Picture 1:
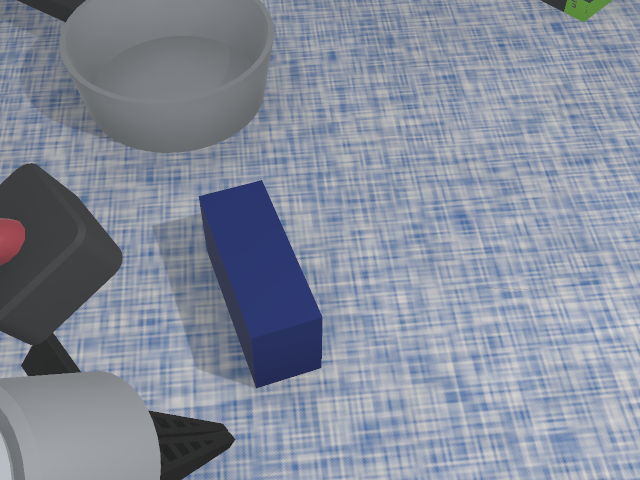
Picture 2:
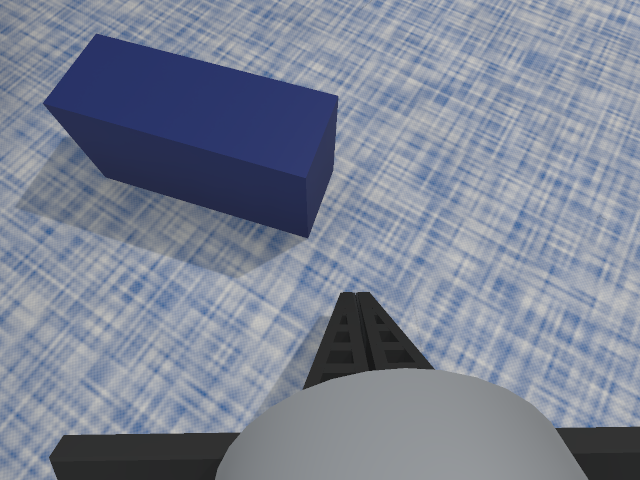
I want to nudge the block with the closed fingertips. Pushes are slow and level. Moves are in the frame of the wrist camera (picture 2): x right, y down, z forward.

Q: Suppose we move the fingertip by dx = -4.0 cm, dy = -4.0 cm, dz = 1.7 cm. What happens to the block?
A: It slides, and turns counterclockwise by about 10° (seen from above).

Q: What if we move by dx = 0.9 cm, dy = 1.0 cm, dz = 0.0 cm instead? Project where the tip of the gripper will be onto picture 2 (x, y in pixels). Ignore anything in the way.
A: (380, 326)

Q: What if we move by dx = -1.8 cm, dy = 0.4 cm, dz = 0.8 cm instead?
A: (305, 306)
